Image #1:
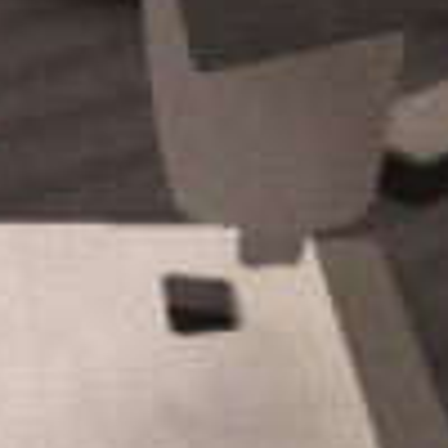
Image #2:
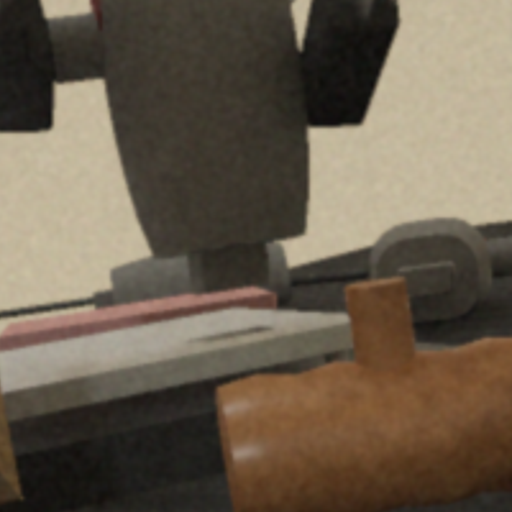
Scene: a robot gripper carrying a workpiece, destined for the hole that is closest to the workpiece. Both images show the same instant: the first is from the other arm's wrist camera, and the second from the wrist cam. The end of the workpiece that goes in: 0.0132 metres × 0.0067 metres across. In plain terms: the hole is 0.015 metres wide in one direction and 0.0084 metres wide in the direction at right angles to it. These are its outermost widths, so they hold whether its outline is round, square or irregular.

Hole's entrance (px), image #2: x=232, y=334
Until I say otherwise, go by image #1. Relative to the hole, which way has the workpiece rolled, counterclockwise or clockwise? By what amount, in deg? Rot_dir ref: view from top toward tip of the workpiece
Clockwise, 13°
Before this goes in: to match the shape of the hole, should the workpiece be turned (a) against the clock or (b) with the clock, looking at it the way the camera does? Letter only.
a
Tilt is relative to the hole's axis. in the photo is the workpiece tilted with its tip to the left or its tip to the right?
right
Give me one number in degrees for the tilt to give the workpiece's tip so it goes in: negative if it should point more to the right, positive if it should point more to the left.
+4°
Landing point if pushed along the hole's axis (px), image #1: x=269, y=310
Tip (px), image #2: x=235, y=289
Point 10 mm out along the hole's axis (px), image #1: x=207, y=219
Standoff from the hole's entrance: 8 mm
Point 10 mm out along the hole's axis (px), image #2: x=223, y=275
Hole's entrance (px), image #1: x=202, y=303
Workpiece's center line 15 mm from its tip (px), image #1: x=277, y=108
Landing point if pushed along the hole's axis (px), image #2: x=243, y=337
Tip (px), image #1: x=275, y=244
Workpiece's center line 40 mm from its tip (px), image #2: x=196, y=44
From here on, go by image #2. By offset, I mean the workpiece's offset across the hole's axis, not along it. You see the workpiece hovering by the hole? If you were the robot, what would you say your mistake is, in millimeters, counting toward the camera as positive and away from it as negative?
+7 mm
